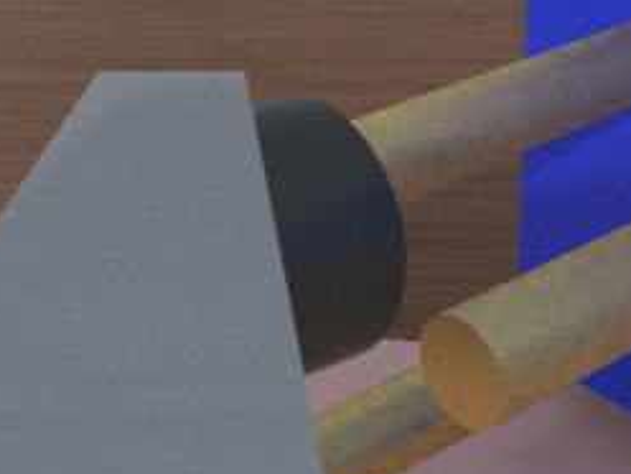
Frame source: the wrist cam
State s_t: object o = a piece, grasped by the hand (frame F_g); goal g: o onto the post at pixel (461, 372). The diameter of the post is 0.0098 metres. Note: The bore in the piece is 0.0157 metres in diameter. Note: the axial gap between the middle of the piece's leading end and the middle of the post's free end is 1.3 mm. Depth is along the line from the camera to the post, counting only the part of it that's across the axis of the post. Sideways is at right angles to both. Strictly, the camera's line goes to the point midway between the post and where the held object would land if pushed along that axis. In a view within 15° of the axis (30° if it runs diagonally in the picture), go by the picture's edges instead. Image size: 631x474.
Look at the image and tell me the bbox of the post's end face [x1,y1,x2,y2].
[419, 314, 505, 431]
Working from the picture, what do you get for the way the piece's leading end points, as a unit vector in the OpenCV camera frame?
[0.76, -0.12, 0.63]
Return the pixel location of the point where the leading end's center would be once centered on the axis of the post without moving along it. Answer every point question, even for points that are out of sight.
[449, 378]
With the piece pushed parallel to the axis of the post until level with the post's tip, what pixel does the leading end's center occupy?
[325, 220]
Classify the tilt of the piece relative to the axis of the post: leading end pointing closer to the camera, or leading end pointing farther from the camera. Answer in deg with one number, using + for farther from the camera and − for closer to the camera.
+5
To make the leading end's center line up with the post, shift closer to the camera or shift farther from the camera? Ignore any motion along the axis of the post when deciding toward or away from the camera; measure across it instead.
Closer
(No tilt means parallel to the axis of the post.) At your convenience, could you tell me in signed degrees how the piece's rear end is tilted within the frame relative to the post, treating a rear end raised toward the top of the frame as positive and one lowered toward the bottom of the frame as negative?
+3°
